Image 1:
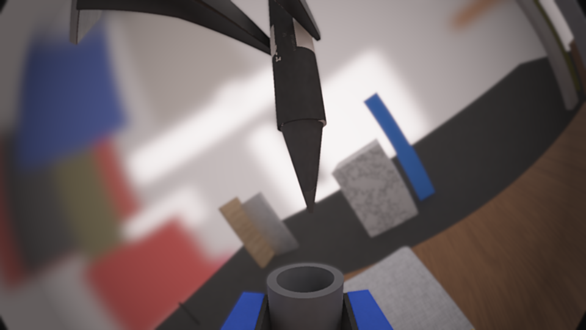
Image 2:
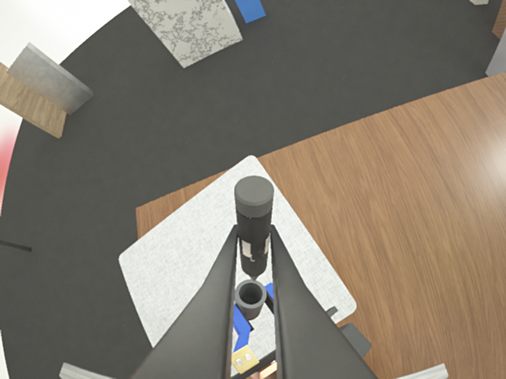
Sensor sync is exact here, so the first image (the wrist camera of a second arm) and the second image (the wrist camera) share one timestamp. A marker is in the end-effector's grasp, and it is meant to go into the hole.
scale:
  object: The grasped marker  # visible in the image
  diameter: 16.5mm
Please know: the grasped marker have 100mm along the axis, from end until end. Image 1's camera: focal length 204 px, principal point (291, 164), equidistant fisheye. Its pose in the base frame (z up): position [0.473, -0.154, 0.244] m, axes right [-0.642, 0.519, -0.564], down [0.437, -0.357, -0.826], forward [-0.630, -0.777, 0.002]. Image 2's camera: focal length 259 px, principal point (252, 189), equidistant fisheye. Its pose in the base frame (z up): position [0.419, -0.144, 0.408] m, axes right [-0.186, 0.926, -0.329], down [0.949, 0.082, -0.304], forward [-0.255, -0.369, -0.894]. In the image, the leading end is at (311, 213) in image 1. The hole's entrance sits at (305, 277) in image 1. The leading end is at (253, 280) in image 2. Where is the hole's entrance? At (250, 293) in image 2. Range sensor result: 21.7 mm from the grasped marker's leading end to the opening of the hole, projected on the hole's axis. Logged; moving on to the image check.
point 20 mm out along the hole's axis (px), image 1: (303, 219)
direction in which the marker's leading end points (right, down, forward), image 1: [0.10, 0.99, -0.11]
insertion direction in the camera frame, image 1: [0.04, 1.00, -0.07]
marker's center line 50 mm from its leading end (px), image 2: (254, 248)
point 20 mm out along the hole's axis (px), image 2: (252, 284)
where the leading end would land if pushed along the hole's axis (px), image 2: (251, 290)
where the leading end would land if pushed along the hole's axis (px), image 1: (312, 275)

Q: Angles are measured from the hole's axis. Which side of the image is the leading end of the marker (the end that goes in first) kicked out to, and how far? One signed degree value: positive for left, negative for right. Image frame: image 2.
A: -4°

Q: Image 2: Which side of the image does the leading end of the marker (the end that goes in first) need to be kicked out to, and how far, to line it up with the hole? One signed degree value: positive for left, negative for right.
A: 4°

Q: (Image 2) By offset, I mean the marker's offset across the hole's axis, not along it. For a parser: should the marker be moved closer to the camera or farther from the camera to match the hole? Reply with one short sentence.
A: It should be moved closer to the camera.

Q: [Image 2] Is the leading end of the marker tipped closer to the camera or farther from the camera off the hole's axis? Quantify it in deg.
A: farther, 1°

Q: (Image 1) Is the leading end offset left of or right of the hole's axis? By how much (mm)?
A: right, 2.3 mm

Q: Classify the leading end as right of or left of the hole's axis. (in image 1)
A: right
